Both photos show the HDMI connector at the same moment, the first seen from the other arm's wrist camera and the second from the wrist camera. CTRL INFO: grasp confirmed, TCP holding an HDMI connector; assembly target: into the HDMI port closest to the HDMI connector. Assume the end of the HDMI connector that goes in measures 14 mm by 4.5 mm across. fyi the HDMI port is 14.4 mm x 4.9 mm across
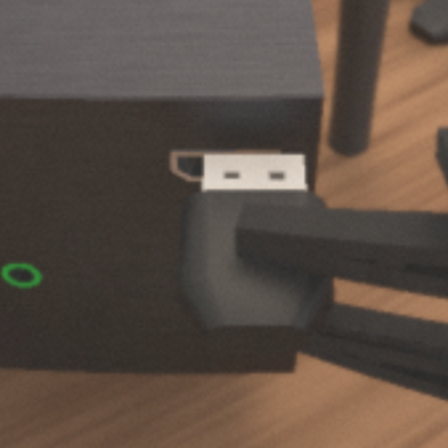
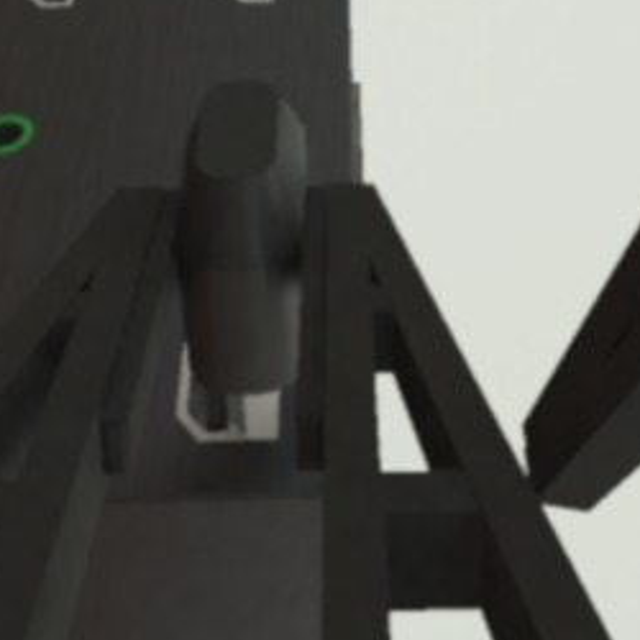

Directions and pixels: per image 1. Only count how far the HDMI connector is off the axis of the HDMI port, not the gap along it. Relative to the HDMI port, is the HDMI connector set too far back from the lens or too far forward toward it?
Too far forward toward the lens, 4 mm.
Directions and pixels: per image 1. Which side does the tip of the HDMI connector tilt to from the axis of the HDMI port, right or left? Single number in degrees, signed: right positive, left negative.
+1
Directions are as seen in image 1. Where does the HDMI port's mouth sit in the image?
(225, 166)
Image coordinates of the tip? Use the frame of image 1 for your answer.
(253, 164)
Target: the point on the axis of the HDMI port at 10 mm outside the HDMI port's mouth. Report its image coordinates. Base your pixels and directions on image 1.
(226, 218)
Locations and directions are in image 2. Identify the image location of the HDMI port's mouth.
(216, 367)
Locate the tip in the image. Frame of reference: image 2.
(256, 375)
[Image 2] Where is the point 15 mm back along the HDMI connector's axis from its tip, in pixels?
(248, 258)
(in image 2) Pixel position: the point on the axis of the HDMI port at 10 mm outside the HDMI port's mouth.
(208, 295)
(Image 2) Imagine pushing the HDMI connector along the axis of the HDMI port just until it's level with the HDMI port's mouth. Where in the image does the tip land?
(258, 400)
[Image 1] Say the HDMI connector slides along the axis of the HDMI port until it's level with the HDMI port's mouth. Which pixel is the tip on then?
(252, 146)
